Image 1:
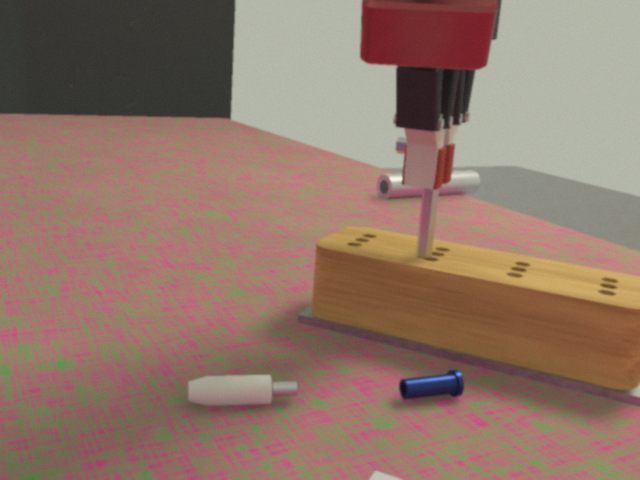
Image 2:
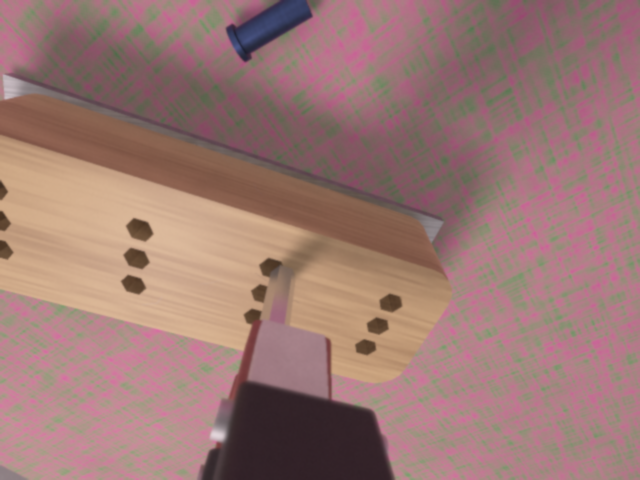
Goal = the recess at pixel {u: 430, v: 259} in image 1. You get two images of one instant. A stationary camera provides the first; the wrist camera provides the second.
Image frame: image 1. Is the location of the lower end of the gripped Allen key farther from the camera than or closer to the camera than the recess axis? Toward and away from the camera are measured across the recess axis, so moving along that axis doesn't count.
Farther
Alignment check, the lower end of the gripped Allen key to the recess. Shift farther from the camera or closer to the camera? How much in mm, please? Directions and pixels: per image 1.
1.9 mm closer
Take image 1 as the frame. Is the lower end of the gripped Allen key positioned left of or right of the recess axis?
Left
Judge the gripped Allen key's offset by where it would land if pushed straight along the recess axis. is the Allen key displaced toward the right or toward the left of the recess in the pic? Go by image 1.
toward the left
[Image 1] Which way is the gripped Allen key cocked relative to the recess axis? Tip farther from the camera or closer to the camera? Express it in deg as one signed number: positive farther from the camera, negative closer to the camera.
0.7
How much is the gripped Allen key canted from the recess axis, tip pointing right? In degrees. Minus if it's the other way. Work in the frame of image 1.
0.2
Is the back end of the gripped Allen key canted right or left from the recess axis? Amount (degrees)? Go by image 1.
0.2 degrees left
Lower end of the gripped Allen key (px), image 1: (423, 256)
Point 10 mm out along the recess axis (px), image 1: (433, 238)
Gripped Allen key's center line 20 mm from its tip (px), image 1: (427, 216)
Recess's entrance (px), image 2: (271, 268)
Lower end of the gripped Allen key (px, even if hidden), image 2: (283, 274)
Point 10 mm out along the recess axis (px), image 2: (267, 288)
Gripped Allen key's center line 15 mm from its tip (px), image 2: (277, 306)
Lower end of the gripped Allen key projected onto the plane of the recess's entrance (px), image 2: (283, 274)
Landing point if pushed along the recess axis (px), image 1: (423, 257)
